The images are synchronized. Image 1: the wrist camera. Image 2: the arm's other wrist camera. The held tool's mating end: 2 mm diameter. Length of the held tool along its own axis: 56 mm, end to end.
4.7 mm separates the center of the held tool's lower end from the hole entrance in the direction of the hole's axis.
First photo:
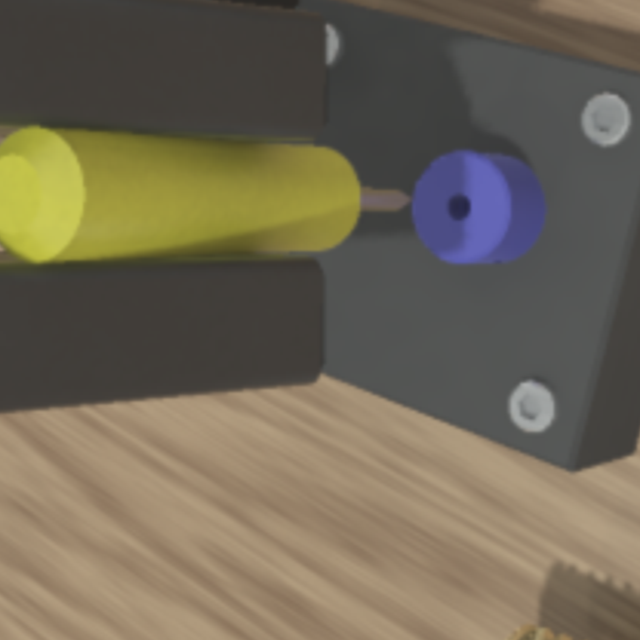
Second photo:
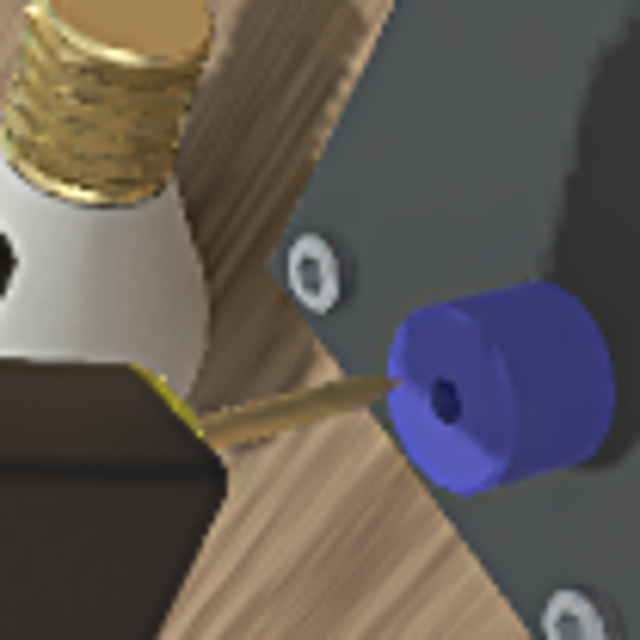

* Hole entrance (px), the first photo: [459, 207]
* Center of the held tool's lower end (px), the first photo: [410, 199]
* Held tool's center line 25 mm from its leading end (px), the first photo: [267, 197]
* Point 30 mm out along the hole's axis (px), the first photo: [287, 199]
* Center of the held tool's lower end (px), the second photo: [401, 381]
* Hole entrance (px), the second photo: [445, 401]
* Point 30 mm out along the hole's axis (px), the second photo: [12, 518]
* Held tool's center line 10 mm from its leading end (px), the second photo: [259, 419]
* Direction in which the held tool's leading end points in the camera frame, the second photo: [0.82, -0.23, 0.53]
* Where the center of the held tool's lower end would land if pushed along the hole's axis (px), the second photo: [463, 365]
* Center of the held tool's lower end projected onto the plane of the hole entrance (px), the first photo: [433, 201]
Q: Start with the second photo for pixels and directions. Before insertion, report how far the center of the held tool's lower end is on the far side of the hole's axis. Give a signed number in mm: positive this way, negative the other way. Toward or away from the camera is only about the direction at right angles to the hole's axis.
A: -2
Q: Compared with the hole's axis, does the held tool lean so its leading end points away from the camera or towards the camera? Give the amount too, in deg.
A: 2° towards
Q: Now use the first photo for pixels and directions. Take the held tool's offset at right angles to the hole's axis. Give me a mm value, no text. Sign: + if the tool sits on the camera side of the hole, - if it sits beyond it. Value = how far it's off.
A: -3
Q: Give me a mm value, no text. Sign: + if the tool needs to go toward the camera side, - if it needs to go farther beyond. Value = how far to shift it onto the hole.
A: 3
